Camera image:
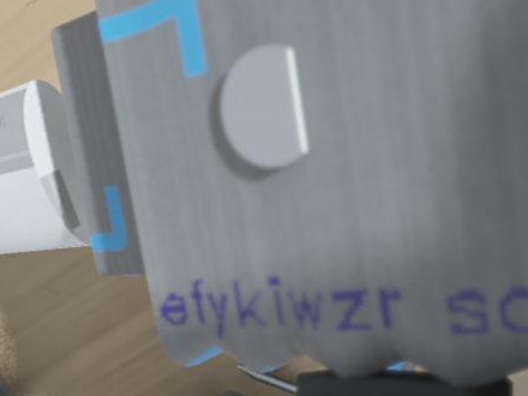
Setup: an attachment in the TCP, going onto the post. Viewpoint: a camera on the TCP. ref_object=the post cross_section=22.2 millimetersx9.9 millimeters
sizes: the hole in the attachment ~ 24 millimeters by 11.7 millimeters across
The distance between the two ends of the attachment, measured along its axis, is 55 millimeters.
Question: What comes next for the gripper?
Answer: Twist the attachment 12° counterclockwise, as seen from its tail end. Then guide it straight on.
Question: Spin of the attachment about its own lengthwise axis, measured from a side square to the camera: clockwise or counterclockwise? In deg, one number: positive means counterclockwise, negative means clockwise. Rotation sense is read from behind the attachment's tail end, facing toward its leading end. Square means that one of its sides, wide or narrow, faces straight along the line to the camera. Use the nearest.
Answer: -3
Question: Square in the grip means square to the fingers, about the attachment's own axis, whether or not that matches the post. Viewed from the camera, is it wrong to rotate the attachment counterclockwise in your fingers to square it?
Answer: Yes
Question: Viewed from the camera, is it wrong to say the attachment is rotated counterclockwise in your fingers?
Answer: No
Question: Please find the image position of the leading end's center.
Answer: (122,148)
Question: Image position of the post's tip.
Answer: (67,164)
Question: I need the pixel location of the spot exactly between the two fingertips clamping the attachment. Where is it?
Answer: (318,104)
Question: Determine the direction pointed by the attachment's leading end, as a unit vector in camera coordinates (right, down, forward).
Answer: [-0.71, 0.02, 0.71]
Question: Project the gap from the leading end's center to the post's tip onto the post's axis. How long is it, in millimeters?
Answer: 10.1 mm
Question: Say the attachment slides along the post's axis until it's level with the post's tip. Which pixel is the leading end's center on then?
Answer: (68,161)
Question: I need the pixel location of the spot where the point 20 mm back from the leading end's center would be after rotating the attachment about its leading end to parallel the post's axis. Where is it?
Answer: (259,117)
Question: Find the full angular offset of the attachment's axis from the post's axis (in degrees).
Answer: 0°
